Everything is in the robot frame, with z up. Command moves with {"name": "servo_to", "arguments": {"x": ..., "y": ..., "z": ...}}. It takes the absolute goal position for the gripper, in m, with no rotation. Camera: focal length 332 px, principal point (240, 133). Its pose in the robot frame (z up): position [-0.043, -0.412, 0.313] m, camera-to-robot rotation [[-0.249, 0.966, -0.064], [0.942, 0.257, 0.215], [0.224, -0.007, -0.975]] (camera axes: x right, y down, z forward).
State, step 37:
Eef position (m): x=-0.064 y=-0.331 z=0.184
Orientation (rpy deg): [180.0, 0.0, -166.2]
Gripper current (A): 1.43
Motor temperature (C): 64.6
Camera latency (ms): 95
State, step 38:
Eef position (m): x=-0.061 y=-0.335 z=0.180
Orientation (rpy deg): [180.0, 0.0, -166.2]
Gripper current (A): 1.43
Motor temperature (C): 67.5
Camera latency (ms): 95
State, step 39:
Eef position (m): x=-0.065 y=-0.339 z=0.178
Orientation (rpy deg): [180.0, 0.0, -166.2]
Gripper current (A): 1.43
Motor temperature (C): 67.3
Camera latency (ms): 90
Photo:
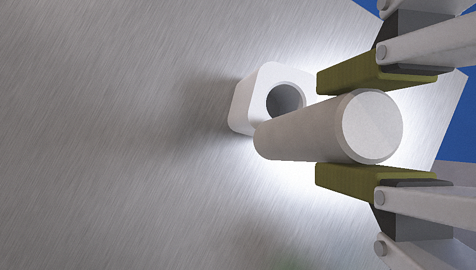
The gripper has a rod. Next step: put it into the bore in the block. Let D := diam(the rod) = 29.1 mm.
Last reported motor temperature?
67.3 C

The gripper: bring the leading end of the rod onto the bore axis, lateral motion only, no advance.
{"name": "servo_to", "arguments": {"x": -0.094, "y": -0.334, "z": 0.178}}
